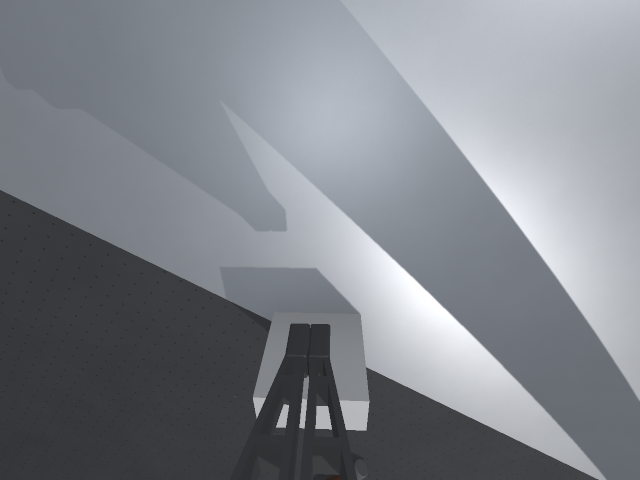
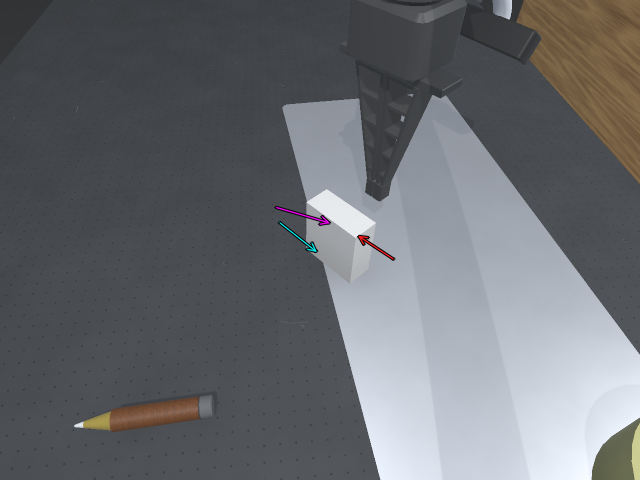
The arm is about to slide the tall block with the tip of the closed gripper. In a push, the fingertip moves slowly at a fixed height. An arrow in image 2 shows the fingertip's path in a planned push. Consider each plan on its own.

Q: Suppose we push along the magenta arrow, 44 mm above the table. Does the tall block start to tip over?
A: No

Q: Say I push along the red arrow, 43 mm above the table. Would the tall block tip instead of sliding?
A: No.
